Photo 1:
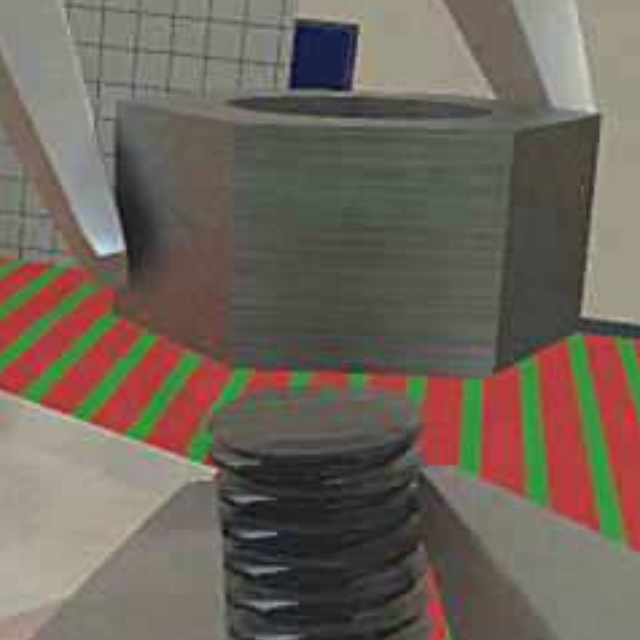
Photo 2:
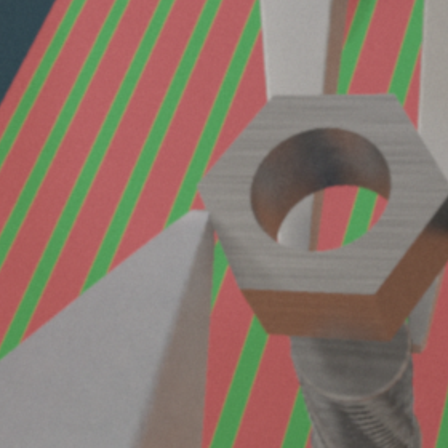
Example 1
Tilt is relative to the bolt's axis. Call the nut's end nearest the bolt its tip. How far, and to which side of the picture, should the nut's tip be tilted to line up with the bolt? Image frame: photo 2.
5.5° to the left
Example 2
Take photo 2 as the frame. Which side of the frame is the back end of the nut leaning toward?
Left
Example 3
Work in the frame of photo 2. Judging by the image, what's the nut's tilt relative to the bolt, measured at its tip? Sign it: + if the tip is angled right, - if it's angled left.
5.5°
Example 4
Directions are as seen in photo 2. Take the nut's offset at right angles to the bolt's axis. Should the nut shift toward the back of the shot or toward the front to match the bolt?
Toward the front
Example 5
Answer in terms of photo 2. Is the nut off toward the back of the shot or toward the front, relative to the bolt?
Toward the back
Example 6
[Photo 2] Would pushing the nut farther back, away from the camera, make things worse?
Yes
